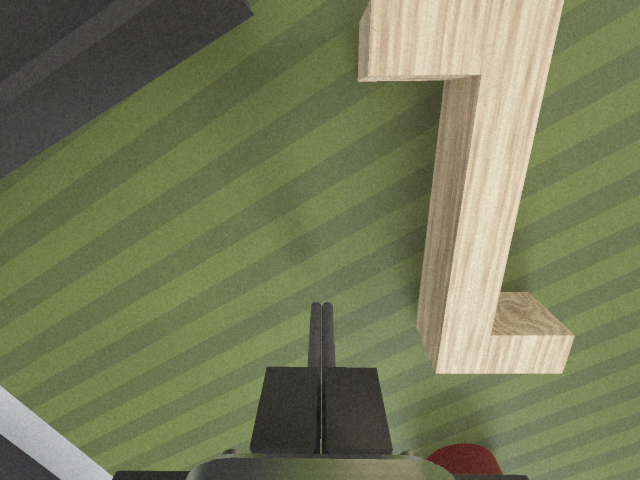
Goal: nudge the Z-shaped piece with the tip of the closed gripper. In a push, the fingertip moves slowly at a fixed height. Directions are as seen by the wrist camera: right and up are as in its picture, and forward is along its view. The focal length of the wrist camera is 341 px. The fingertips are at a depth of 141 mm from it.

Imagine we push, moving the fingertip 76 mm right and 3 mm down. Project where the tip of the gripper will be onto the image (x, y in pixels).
[504, 322]

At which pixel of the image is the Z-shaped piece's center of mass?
[467, 210]

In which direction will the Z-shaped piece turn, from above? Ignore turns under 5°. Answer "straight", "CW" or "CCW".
CCW

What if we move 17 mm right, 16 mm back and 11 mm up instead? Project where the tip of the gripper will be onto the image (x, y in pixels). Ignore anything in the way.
[369, 297]

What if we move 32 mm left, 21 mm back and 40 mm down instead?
[232, 441]
